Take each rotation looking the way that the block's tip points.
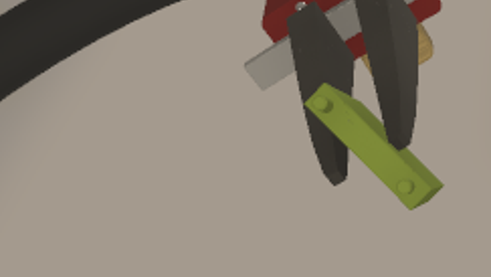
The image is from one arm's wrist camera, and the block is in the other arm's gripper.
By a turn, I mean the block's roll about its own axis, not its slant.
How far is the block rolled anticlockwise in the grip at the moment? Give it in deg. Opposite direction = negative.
-17
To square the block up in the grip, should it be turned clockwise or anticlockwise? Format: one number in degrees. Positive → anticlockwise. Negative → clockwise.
17
